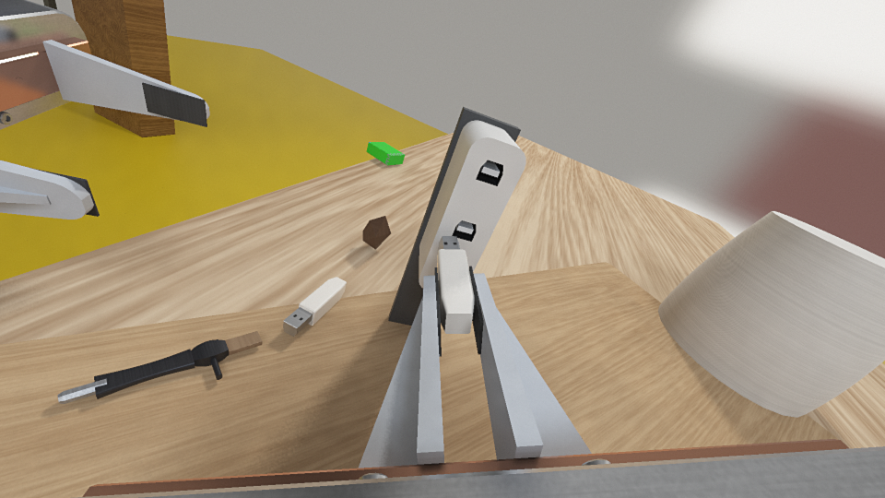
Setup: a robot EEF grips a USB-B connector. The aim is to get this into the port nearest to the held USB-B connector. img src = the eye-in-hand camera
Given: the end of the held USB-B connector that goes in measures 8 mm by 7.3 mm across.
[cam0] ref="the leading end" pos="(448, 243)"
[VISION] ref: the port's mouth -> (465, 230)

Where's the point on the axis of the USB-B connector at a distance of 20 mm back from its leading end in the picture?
(452, 274)
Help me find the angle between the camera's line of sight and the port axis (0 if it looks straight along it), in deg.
31
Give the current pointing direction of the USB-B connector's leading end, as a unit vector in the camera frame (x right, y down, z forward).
[-0.05, -0.55, 0.83]
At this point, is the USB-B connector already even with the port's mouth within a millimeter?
no
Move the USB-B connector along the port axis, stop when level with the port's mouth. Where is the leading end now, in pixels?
(448, 240)
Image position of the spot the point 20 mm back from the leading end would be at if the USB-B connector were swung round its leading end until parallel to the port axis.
(452, 274)
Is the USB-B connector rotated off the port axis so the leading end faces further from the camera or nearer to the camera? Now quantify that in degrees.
0 deg
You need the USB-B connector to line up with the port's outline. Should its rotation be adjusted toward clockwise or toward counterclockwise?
It should be adjusted toward clockwise.
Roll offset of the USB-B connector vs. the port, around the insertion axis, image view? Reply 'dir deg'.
ccw 16
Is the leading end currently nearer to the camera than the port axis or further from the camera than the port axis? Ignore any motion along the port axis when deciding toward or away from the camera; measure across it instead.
further
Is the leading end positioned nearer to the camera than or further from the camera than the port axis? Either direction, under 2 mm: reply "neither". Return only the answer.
further
